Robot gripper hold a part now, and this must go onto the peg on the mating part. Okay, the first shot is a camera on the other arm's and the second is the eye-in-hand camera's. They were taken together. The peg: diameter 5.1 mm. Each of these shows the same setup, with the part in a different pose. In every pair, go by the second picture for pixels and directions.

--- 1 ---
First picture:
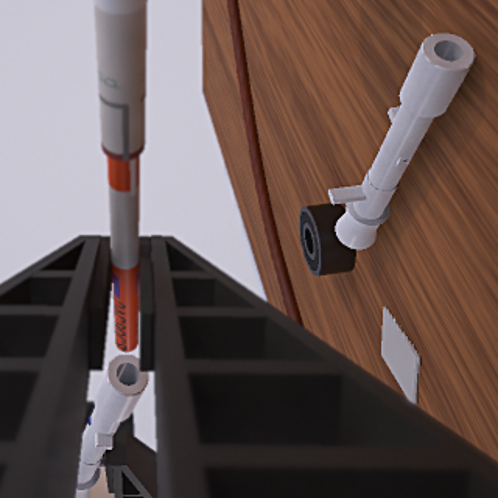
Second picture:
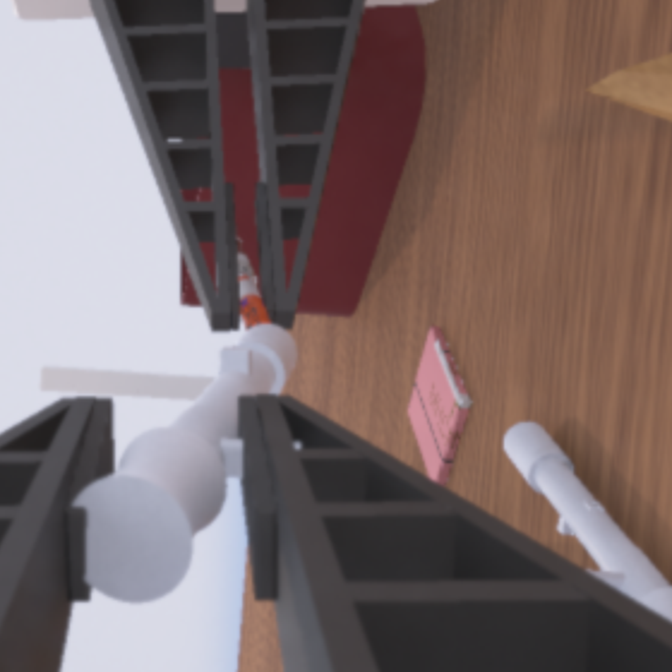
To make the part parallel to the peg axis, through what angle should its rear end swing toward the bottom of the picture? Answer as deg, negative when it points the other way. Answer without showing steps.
0

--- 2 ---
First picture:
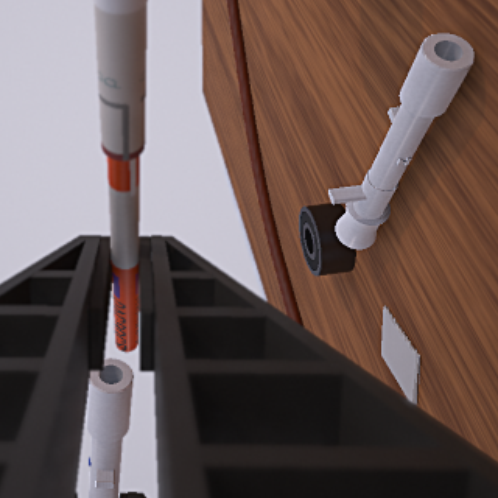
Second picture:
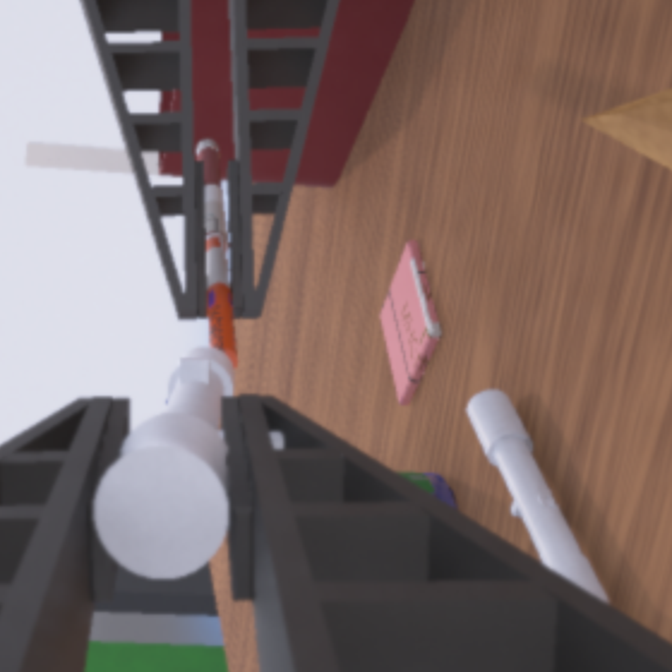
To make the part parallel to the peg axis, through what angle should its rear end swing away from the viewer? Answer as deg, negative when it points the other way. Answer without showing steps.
19

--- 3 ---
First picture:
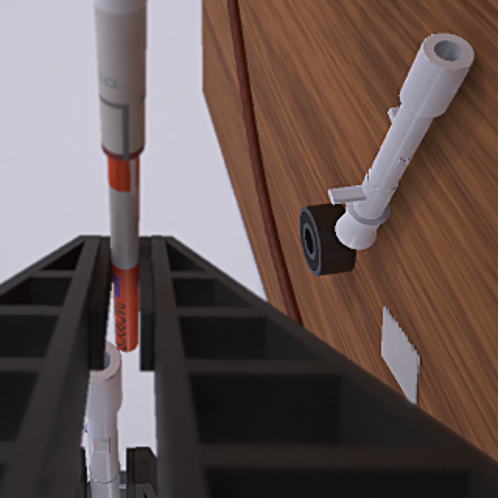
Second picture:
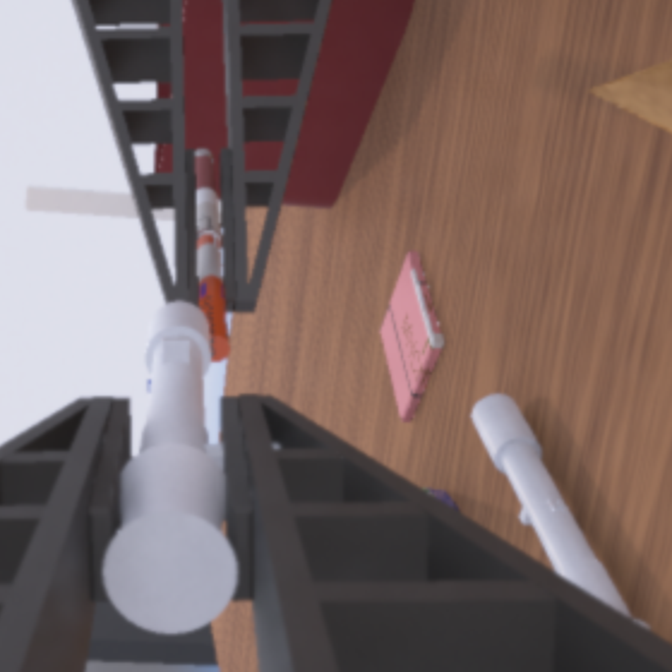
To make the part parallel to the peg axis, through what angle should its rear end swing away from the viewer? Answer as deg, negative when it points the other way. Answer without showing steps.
7

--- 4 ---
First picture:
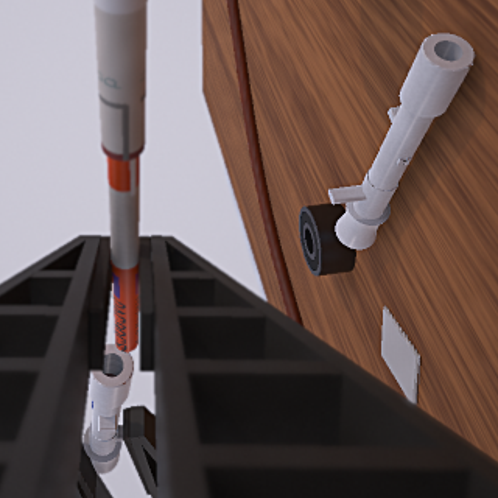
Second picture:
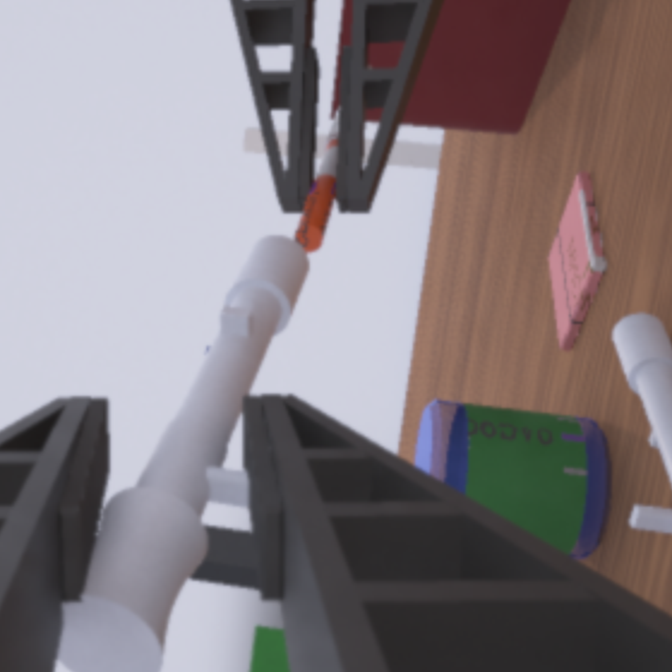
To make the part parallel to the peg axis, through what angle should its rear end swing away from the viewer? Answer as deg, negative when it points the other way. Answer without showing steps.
-6

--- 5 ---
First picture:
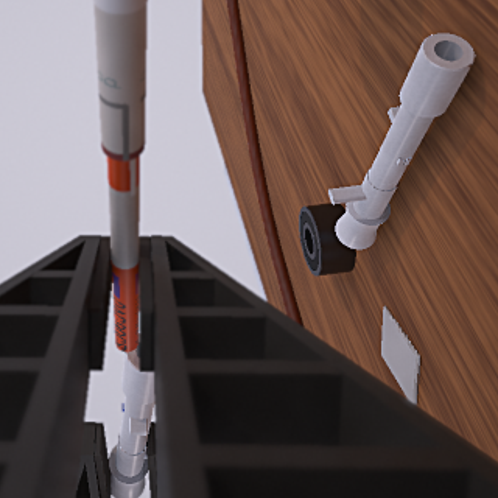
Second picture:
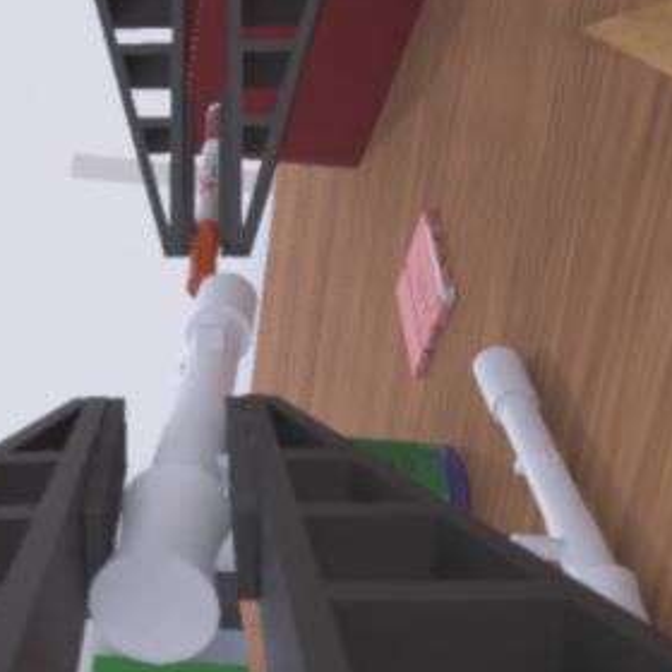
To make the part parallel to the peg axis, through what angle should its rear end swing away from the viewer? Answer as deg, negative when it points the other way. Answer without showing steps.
1
